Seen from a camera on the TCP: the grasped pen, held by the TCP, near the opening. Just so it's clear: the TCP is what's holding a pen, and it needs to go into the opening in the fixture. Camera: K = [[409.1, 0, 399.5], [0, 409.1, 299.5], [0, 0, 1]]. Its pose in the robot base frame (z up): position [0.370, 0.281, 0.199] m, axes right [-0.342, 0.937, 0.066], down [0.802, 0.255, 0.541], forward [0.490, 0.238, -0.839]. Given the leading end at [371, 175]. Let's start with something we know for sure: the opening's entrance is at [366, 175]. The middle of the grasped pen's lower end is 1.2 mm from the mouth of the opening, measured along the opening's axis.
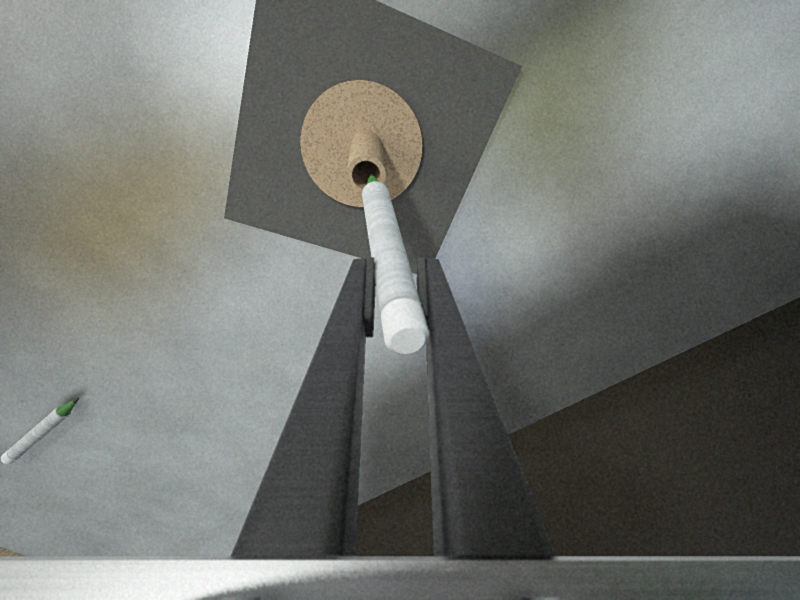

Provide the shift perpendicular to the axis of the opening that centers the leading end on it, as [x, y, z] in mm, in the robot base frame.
[1.0, -1.6, 0.0]
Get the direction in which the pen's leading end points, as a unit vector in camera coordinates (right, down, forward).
[-0.13, -0.60, 0.79]
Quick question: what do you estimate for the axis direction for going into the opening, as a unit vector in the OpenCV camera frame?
[-0.07, -0.54, 0.84]
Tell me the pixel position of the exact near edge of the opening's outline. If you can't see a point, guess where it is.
[366, 160]
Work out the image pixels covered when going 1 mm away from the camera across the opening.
2.8
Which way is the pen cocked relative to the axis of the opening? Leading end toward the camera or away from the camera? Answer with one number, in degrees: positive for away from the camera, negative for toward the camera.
-4
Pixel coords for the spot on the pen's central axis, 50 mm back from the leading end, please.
[386, 244]
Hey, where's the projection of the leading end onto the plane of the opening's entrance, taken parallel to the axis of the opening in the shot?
[371, 174]
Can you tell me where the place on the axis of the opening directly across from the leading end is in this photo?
[366, 176]
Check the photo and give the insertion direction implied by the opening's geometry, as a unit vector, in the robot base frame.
[0.00, 0.00, -1.00]
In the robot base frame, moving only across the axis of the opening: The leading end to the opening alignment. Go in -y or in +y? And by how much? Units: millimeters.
-y, 1.6 mm
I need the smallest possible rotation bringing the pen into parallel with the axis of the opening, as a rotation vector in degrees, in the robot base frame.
[5, -3, 0]
